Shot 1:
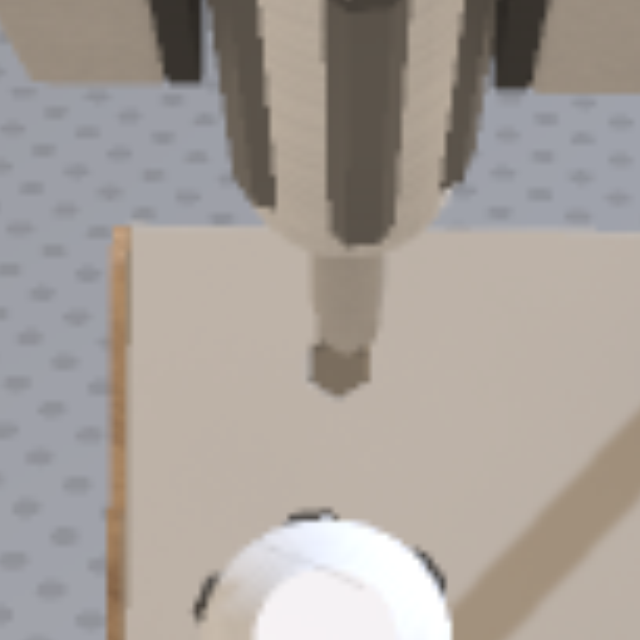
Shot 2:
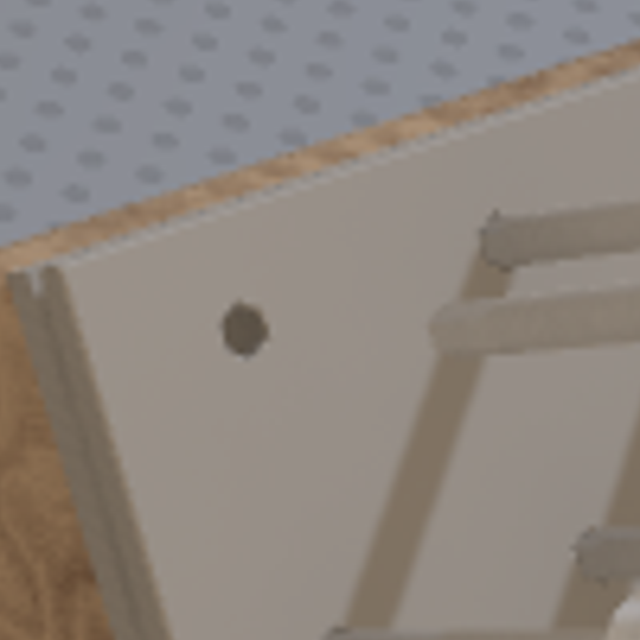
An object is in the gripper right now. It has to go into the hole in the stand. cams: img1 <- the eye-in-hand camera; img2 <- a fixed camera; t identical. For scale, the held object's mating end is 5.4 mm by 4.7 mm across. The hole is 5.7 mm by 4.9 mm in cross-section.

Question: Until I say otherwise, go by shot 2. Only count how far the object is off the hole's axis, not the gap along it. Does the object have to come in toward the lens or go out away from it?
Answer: in
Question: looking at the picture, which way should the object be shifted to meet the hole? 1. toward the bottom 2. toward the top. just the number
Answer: 2
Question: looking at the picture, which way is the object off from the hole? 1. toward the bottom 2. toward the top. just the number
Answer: 1
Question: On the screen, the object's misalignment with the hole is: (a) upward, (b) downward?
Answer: (b) downward
